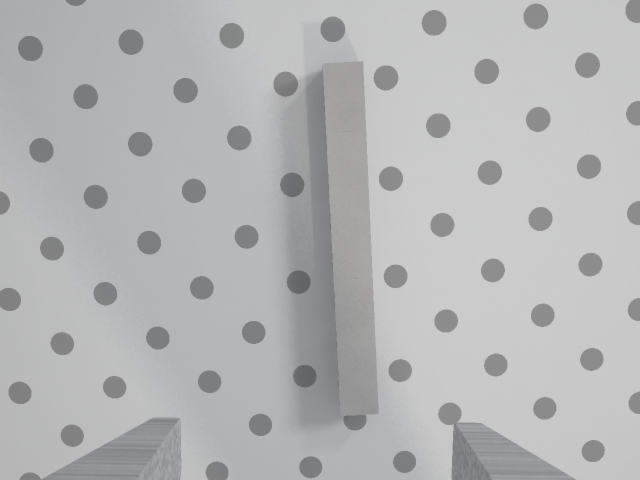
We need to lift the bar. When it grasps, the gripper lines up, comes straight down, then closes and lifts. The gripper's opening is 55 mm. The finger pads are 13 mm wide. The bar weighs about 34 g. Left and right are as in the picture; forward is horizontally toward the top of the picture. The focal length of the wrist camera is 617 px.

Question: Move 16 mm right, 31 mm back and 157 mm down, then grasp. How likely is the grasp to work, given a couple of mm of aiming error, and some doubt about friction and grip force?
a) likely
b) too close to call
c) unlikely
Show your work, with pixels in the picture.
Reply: Open fingertips: (294, 361) and (413, 363)
Their height above the table: 7 mm
Way in: clear.
The fingers overlap it by 7 mm from their tips.
Width at the pads: 17 mm
Once gripped, the pads press on it head-on.
Weight: about 34 g
Center of mass: (350, 242), 56 mm horizontally from the middle of where it's gripped
The pads can hold that.
Answer: a

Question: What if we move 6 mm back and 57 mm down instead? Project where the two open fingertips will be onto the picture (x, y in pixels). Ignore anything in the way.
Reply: (225, 382) and (411, 385)

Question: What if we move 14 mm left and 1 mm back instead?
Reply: (113, 450) and (384, 455)
